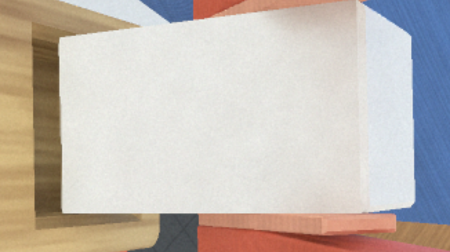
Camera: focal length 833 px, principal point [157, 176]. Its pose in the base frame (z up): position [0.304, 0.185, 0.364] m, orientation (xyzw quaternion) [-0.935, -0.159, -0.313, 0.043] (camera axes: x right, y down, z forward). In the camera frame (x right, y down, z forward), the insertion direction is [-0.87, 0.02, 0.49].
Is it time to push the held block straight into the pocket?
Yes. It's lined up and straight, so push it straight in.
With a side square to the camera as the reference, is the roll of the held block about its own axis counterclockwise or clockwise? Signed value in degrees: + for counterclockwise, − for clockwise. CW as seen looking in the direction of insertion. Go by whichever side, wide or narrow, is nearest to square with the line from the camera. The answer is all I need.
-5
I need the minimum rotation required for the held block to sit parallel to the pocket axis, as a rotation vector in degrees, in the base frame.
[0, 0, 0]
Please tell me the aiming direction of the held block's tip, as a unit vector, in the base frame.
[-0.36, -0.17, -0.92]
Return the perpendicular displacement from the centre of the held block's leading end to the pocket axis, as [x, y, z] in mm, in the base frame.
[0.0, 0.0, 0.0]
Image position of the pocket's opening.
[92, 130]
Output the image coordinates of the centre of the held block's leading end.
[105, 130]
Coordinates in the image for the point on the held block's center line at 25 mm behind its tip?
[235, 122]
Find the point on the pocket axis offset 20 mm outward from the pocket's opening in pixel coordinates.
[192, 125]
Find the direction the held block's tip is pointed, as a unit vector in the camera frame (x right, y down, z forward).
[-0.87, 0.02, 0.49]
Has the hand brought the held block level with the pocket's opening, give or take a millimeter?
no
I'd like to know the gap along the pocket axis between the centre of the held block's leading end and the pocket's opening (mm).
2.7
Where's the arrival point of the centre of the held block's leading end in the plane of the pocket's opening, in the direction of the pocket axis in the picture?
[92, 130]
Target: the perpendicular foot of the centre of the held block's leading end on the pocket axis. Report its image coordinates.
[105, 130]
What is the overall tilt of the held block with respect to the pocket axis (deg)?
0
